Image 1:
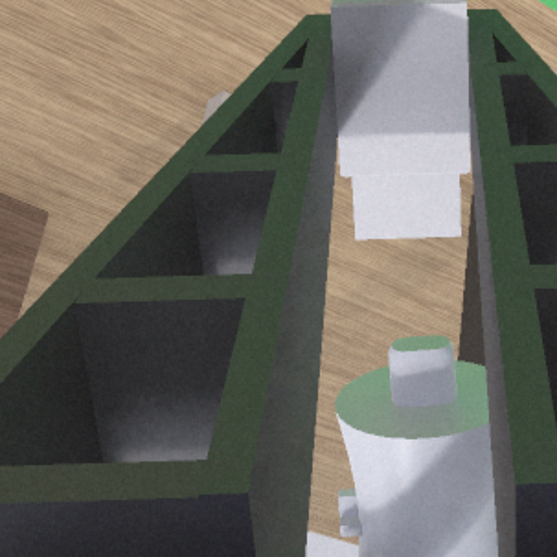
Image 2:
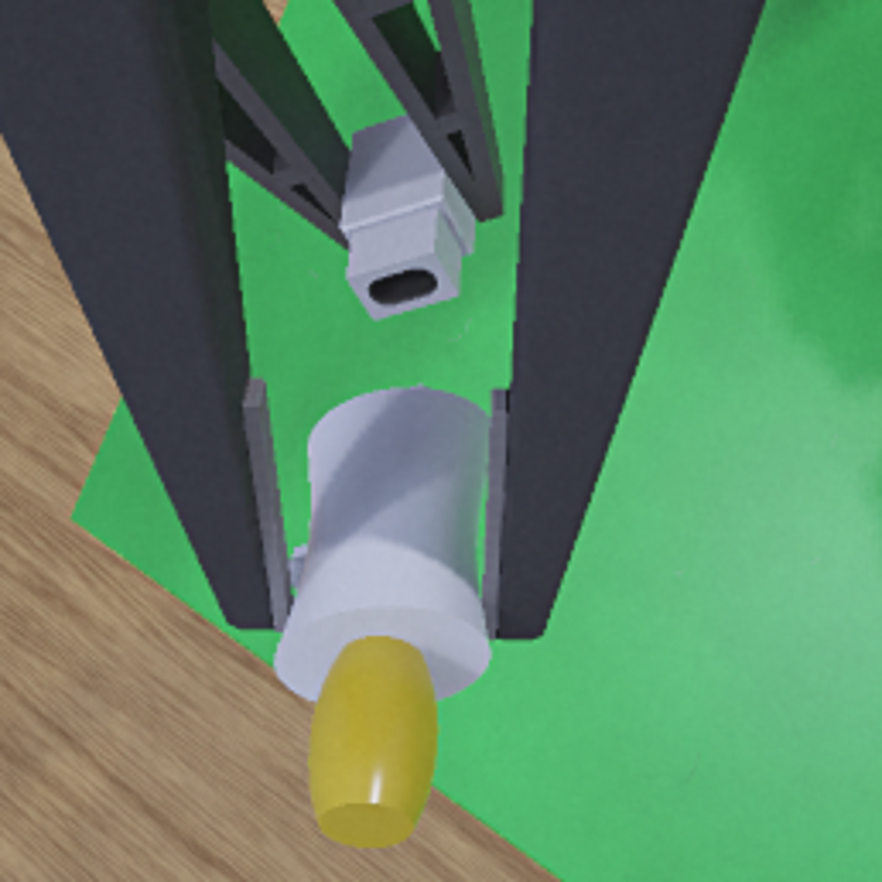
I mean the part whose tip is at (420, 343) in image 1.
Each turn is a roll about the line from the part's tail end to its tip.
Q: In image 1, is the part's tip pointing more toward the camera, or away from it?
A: toward
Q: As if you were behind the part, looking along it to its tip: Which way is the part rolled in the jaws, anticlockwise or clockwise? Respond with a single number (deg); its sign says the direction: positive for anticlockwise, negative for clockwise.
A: 22
